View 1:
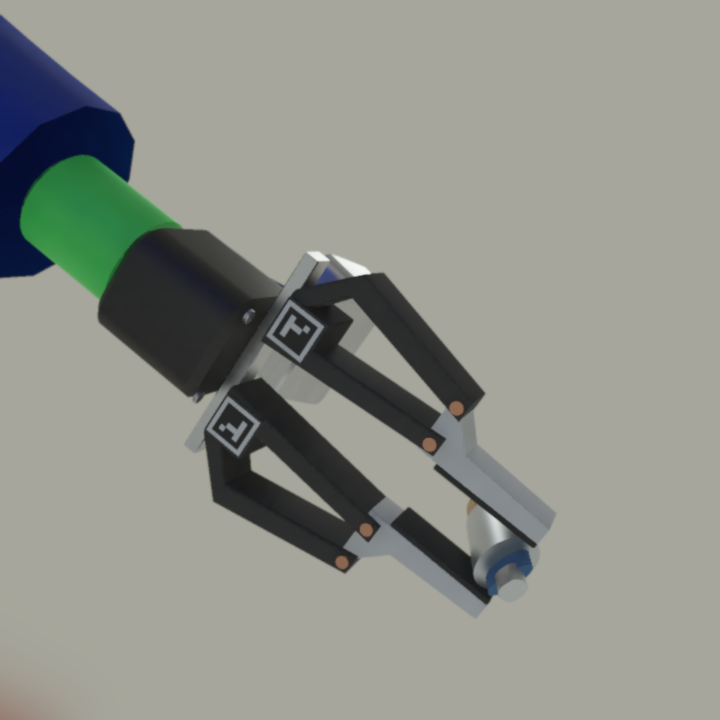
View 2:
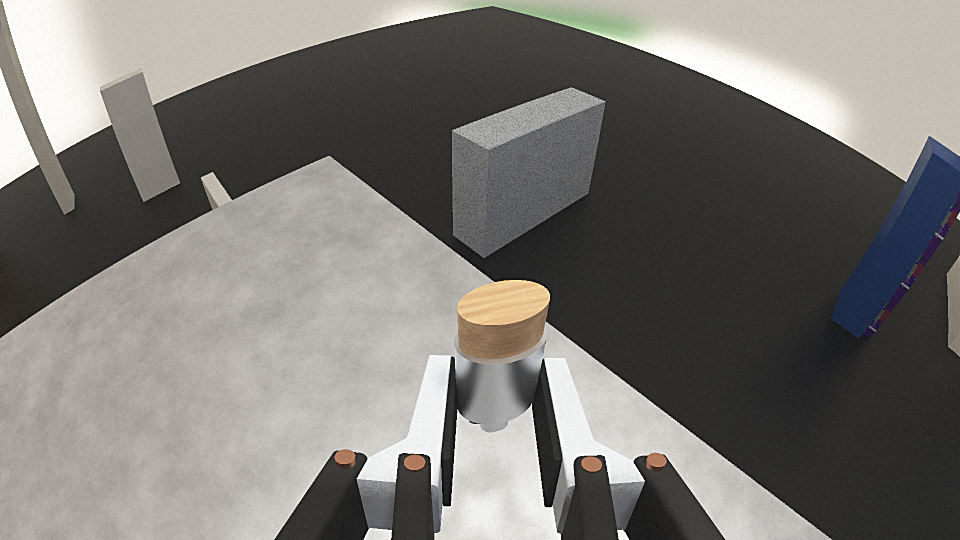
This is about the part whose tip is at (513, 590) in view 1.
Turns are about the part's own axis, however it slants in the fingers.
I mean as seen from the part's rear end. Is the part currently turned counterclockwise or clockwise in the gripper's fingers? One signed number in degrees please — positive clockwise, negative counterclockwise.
-18

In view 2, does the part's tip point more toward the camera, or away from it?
away

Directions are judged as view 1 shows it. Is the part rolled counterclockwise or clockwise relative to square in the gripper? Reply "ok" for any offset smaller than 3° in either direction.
clockwise

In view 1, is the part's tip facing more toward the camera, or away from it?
toward
